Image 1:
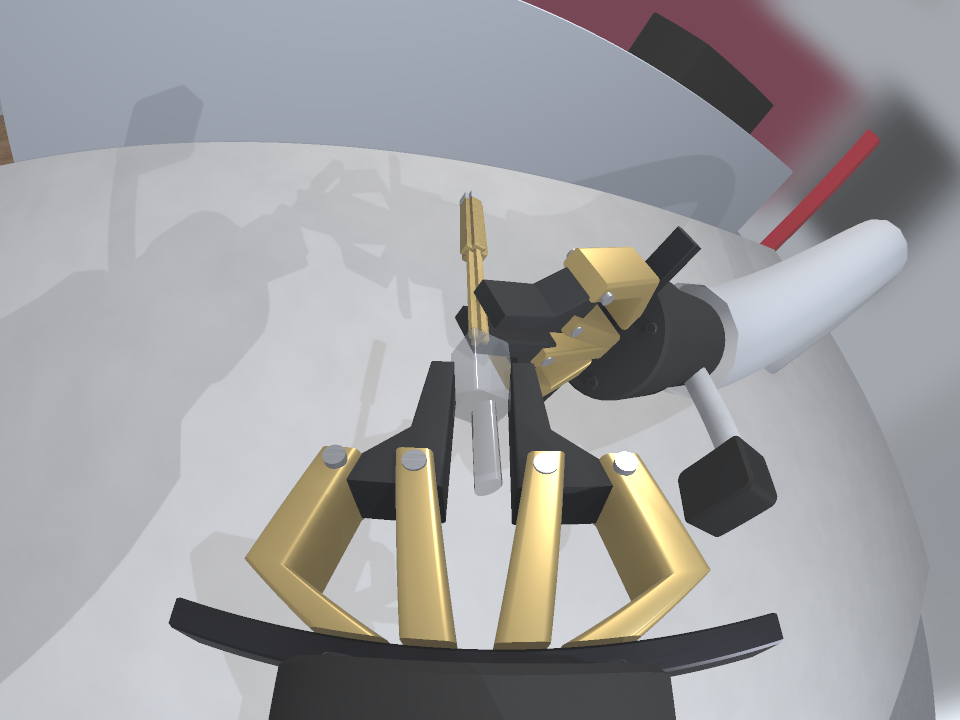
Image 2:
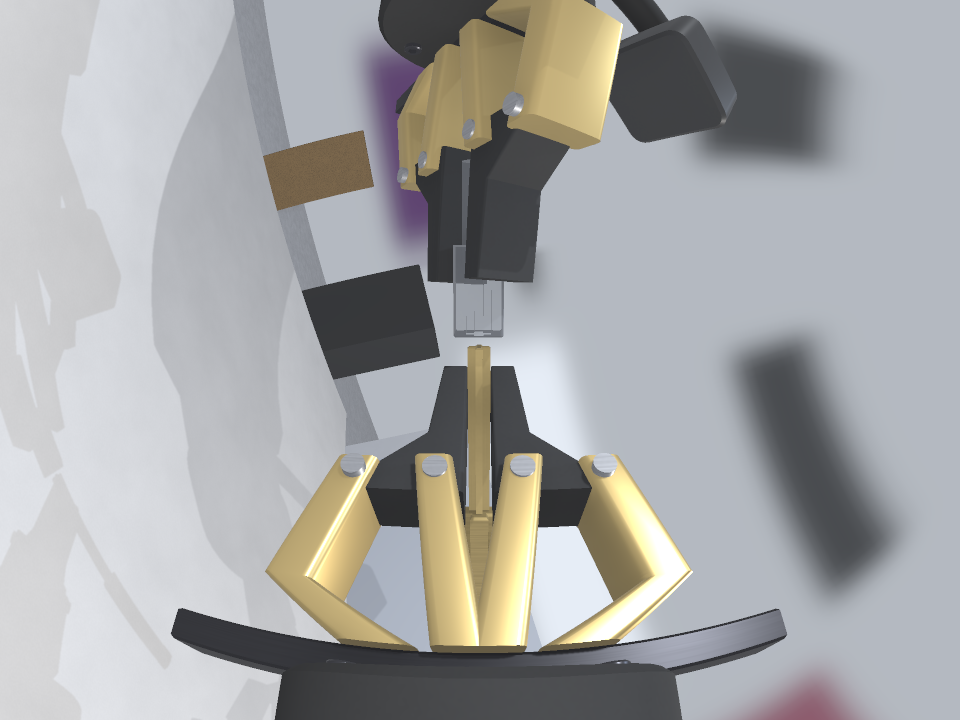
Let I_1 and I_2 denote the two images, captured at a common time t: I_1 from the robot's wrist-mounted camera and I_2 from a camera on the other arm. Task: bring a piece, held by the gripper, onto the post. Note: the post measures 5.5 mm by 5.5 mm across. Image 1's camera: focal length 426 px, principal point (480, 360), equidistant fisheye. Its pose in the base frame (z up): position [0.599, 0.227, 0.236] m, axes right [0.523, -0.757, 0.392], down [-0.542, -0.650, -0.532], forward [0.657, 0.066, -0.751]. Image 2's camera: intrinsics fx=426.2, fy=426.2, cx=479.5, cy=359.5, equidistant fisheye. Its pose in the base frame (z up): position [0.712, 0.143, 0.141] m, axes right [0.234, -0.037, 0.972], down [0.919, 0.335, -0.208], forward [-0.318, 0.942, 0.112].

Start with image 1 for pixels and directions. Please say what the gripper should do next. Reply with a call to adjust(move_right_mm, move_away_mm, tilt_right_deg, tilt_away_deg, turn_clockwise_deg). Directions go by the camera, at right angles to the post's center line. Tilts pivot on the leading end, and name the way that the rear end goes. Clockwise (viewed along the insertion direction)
adjust(0.1, -0.1, 0, 0, 0)
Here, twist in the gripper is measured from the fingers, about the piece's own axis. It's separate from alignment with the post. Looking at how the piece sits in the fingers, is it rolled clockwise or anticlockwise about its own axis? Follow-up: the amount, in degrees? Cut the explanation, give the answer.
31.5 degrees clockwise
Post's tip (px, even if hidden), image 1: (479, 340)
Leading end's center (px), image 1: (479, 348)
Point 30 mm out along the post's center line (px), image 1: (484, 431)
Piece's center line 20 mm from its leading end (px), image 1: (483, 407)
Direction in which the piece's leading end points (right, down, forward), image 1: [-0.04, -0.70, 0.71]
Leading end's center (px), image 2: (478, 333)
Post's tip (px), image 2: (479, 346)
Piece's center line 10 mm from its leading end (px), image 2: (478, 291)
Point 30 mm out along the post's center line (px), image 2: (479, 219)
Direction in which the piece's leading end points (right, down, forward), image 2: [0.00, 0.97, 0.22]
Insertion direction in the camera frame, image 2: [0.00, 0.98, 0.22]
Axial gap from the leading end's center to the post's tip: 3.0 mm
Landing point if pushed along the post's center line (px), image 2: (478, 346)
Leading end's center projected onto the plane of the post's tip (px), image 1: (479, 340)
